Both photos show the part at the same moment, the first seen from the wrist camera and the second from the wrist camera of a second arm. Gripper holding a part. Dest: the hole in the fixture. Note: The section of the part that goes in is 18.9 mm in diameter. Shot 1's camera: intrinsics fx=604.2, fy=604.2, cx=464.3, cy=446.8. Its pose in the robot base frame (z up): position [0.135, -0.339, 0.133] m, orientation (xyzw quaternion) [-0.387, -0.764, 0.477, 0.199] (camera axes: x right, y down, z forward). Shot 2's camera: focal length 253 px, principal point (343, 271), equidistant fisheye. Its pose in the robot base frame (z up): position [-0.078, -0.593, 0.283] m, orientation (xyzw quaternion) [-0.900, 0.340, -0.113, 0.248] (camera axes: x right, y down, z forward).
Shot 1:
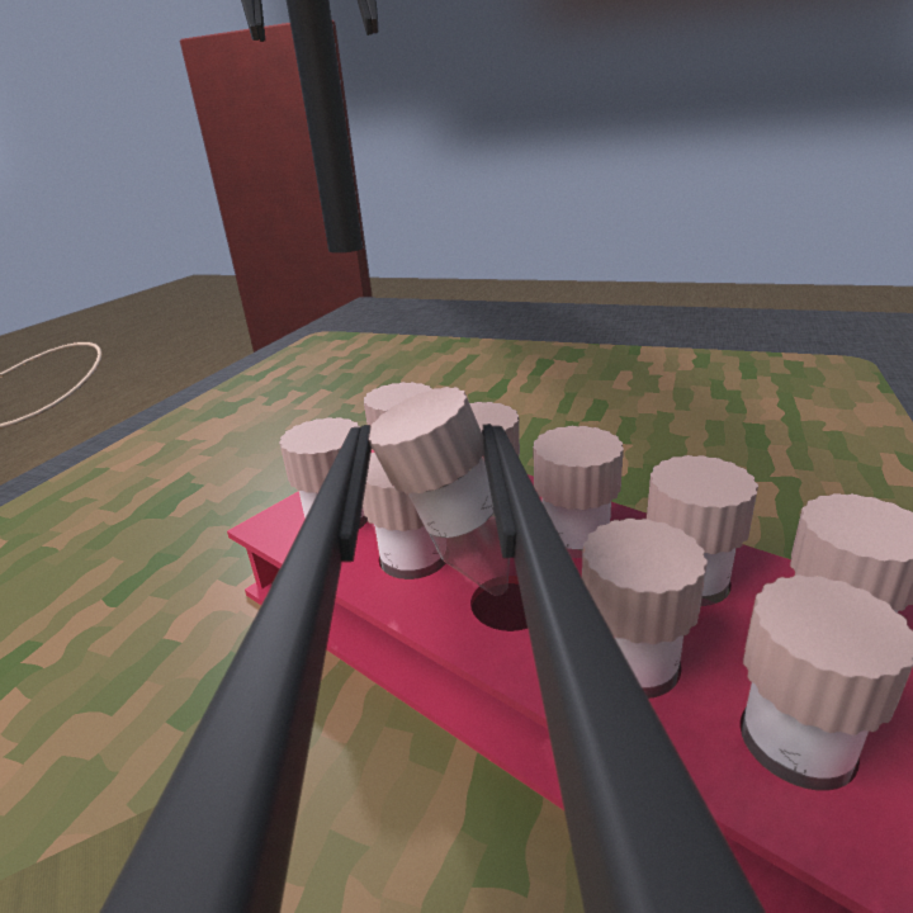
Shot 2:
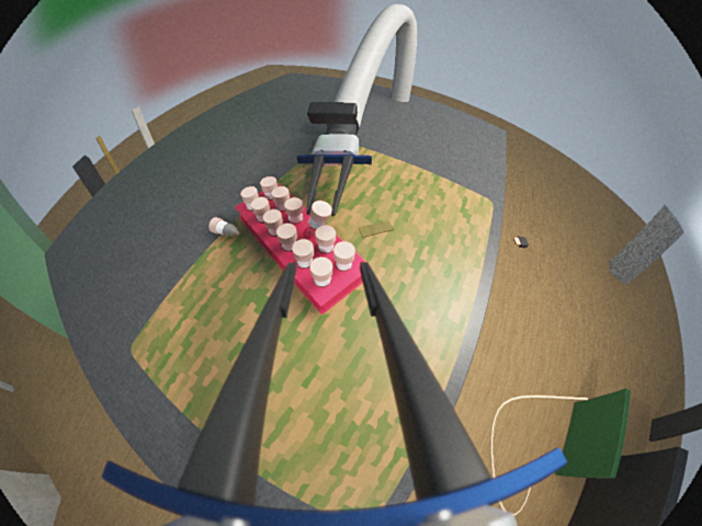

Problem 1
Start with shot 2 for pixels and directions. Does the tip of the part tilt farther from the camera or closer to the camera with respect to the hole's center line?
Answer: farther

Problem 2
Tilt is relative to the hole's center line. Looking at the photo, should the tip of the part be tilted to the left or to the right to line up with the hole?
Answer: To the right.

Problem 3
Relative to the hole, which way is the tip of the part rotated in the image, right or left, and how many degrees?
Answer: Left, 17 degrees

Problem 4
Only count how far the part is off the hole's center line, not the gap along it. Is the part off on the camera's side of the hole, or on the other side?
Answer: the camera's side
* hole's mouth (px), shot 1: (510, 601)
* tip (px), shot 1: (499, 589)
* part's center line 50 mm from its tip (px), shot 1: (422, 428)
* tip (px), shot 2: (311, 234)
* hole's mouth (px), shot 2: (310, 232)
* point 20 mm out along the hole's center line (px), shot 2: (309, 222)
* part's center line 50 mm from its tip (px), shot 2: (321, 210)
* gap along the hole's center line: 0.9 mm
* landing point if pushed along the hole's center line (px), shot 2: (311, 235)
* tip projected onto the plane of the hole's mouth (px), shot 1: (499, 591)
